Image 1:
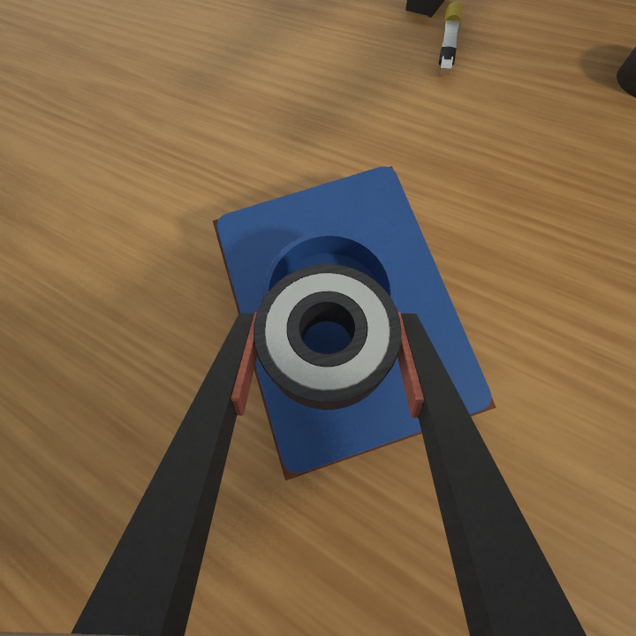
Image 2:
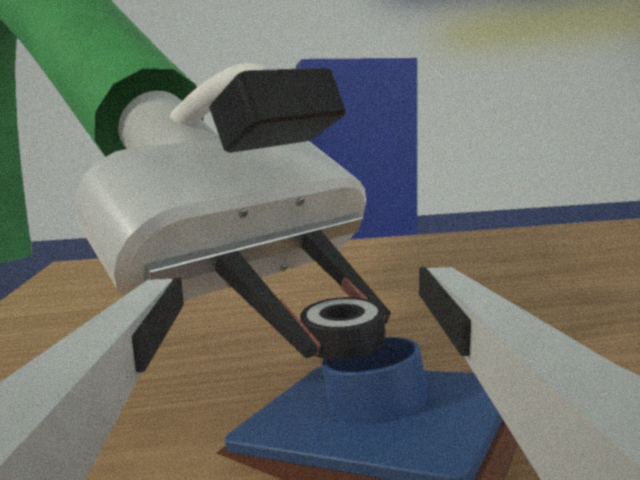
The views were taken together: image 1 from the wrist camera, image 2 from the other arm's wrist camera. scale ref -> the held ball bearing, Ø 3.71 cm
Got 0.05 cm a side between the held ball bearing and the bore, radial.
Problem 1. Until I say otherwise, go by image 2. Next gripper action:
Swing the held ball bearing's rear end 6.7° left and 7.7° farther from the camera, pivoting on its leading end. Move the held ball bearing 10.1 mm right and 13.3 mm closer to the camera. Then slide it straight in.
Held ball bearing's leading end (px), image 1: (326, 343)
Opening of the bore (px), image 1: (329, 292)
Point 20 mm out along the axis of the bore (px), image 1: (330, 268)
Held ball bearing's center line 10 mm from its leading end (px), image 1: (326, 332)
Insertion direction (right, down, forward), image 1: [0.02, 0.21, 0.98]
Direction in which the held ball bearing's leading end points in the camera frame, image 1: [0.03, 0.38, 0.92]
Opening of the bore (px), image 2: (370, 353)
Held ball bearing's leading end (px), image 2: (343, 340)
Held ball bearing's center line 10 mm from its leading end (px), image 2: (342, 319)
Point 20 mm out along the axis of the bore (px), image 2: (361, 307)
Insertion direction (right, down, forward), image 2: [0.19, 0.98, 0.09]
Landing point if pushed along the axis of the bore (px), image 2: (345, 347)
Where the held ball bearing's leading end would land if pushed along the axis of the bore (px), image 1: (326, 345)
